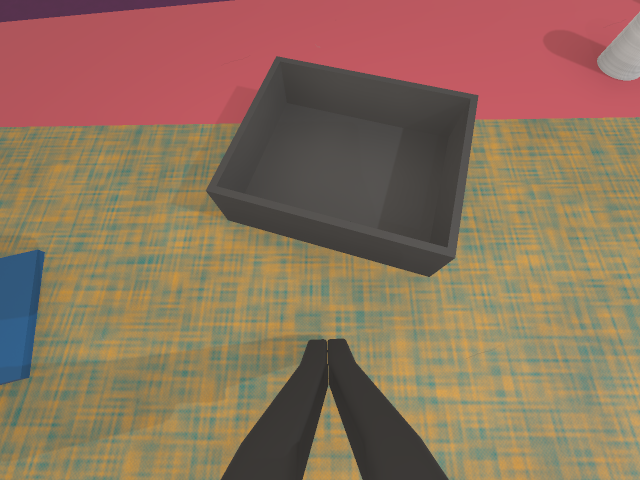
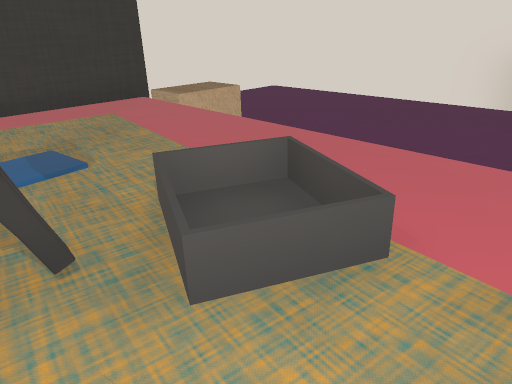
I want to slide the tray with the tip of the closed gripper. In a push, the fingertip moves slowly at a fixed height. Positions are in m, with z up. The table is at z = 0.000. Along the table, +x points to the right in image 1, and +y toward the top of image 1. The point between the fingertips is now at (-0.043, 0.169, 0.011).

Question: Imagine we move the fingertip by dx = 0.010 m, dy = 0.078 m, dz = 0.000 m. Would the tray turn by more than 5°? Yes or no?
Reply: No

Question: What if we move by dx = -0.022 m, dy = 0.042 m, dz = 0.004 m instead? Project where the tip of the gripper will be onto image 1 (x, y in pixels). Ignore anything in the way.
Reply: (285, 265)
